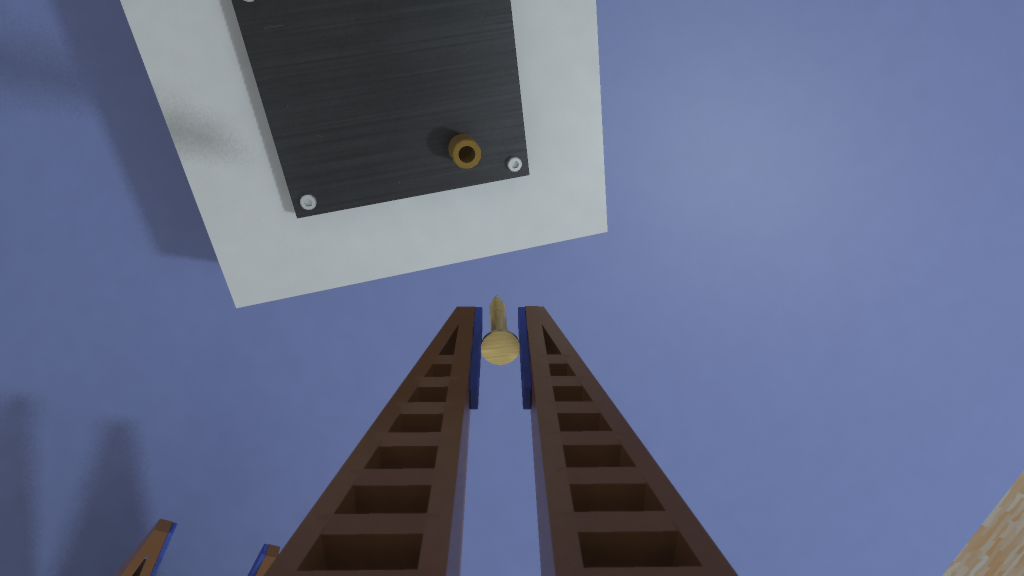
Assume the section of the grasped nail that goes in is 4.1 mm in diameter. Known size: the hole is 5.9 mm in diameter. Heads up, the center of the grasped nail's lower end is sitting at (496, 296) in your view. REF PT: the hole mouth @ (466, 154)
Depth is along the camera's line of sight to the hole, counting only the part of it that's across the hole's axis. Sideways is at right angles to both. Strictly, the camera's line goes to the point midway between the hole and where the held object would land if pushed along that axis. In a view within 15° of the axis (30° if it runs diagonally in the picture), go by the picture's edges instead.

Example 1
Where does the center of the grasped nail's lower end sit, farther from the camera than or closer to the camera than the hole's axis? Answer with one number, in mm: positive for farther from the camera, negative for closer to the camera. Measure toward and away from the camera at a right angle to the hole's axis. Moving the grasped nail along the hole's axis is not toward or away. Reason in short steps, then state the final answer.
Tip at (496, 296), hole at (466, 154)
Gap along the axis ≈ 66.1 mm
Pushed straight in, it lands at (458, 217)
Its miss has a component of 50.4 px farther from the camera
Scale that way ≈ 2.72 px/mm
Offset = 50.4 / 2.72 = 18.5 mm
Answer: 18.5
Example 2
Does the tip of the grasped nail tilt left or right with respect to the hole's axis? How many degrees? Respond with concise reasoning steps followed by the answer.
Tip at (496, 296)
20 mm back along its center line: (499, 334)
If it were straight, that would be at (513, 332)
The difference has a component of 13.1 px left
At about 4.2 px/mm, that's 13.1 / 4.2 = 3.1 mm
Its back end leans asin(3.1 / 20) = 9° that way, so its tip points right
Answer: Right, 9°
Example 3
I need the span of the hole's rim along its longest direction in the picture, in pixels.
17 px
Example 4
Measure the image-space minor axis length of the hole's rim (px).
17 px
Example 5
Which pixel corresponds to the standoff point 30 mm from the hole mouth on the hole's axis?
(483, 176)
